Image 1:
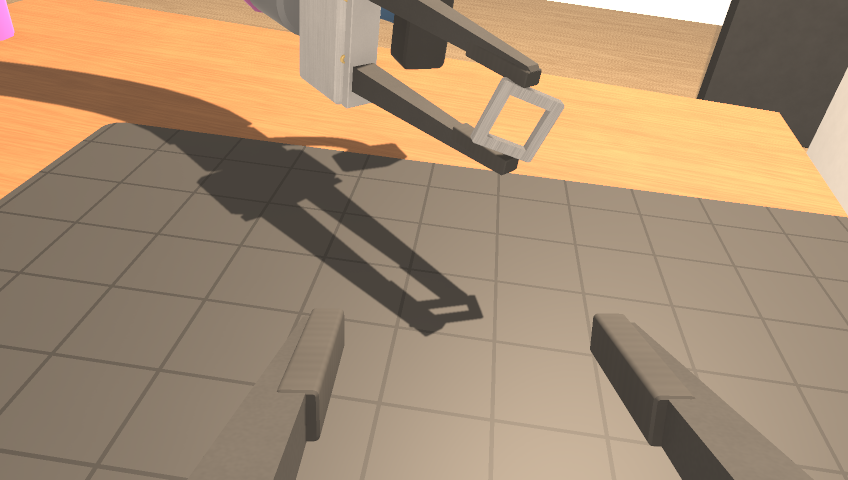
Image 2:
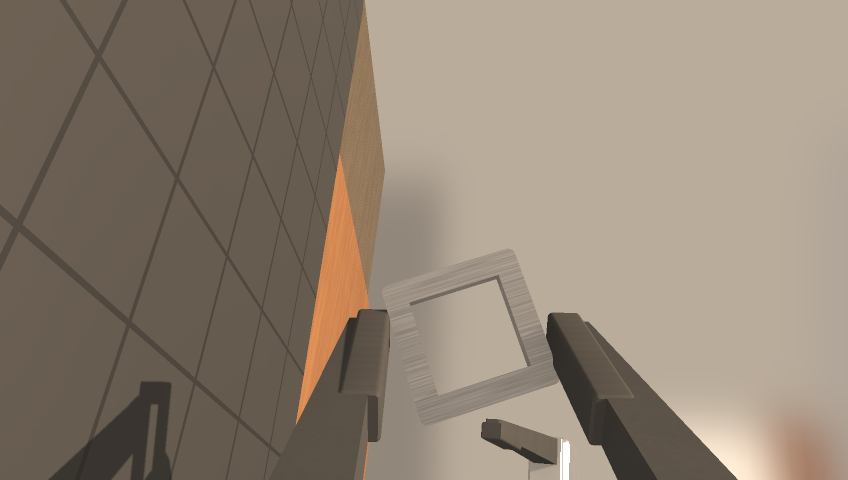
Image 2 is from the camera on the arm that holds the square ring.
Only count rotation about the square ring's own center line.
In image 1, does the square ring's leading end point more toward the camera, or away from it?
toward
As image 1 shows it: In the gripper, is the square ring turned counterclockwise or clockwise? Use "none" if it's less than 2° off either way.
clockwise
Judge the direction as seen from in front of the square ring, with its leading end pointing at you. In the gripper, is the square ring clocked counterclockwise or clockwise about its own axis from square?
clockwise
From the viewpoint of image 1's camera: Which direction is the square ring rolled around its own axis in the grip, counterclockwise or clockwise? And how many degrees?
clockwise, 18°
